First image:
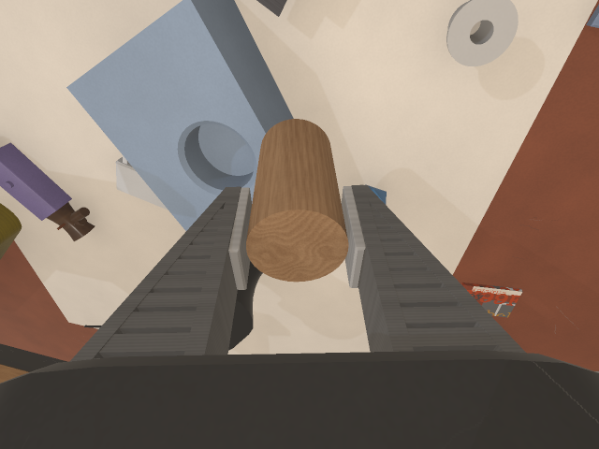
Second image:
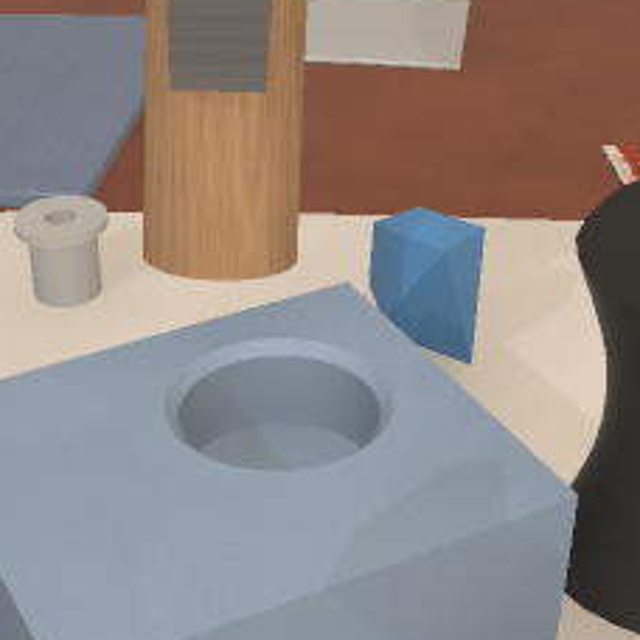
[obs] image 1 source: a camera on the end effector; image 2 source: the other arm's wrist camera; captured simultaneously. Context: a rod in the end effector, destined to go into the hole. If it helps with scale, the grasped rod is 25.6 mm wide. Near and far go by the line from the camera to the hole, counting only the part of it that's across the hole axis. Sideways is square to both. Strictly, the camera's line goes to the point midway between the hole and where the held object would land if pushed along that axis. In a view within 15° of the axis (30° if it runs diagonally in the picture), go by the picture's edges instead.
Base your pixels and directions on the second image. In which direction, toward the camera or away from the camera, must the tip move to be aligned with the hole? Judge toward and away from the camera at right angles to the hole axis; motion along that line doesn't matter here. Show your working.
The second image: tip at (220, 256), hole at (279, 400)
The first image: tip at (295, 152), hole at (217, 161)
Let g be the gap along the axis, d the offset away from the second image's camera, and s the offset to the right in the second image
s ≈ -8.5 mm
In the second image it looks 24.3 mm out along the axis: 0.82 g + 0.58 d + 0.01 s = 24.3
In the first image it looks -20.9 mm out along the axis: 0.61 g - 0.56 d + 0.57 s = -20.9
Solving: g = 5.3 mm, d = 34.5 mm
Answer: Toward
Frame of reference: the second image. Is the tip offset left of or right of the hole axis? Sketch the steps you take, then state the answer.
Tip at (220, 256), hole at (279, 400)
Gap along the axis ≈ 5.4 mm
Pushed straight in, it lands at (221, 284)
Its miss has a component of 53.3 px left
Scale that way ≈ 6.29 px/mm
Offset = 53.3 / 6.29 = 8.5 mm
Answer: Left
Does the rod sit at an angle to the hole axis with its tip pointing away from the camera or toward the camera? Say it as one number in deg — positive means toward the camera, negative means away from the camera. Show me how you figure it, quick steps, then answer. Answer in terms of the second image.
Tip at (220, 256)
20 mm back along its center line: (222, 140)
If it were straight, that would be at (215, 149)
The difference has a component of 11.0 px away from the camera
At about 2.59 px/mm, that's 11.0 / 2.59 = 4.2 mm
Its back end leans asin(4.2 / 20) = 12° that way, so its tip points toward the camera
Answer: +12
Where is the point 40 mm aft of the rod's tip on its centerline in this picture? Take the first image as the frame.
(297, 225)
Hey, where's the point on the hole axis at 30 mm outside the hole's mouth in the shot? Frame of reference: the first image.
(182, 202)
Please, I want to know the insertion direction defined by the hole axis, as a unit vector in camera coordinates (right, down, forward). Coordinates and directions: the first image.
[0.20, -0.61, 0.77]
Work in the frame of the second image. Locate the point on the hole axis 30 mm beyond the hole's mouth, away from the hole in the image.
(275, 223)
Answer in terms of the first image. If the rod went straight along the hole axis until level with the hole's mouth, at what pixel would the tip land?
(298, 146)
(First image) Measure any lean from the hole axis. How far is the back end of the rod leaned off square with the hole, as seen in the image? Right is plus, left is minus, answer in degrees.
12°
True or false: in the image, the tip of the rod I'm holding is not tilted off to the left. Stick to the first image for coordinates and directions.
False
